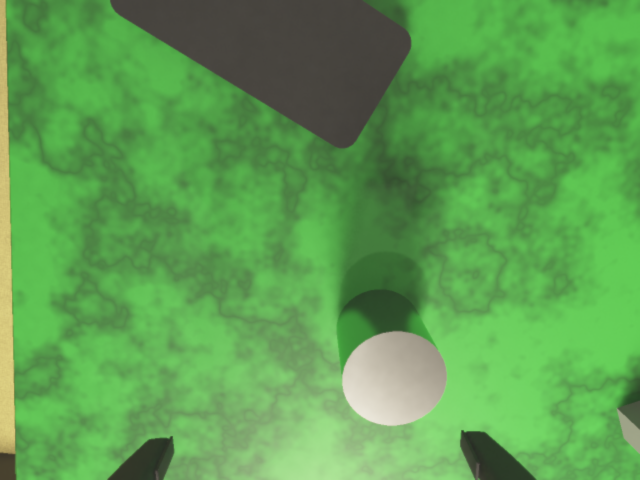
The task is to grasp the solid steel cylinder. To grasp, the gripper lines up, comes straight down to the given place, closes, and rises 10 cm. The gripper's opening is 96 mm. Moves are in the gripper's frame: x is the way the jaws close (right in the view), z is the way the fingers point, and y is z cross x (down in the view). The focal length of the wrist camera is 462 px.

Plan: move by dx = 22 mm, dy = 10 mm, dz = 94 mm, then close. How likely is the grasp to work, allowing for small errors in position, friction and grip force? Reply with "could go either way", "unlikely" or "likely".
could go either way

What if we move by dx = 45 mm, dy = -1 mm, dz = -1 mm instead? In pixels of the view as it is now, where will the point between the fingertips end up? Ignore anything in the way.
(452, 438)

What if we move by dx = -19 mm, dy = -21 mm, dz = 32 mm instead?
(267, 340)
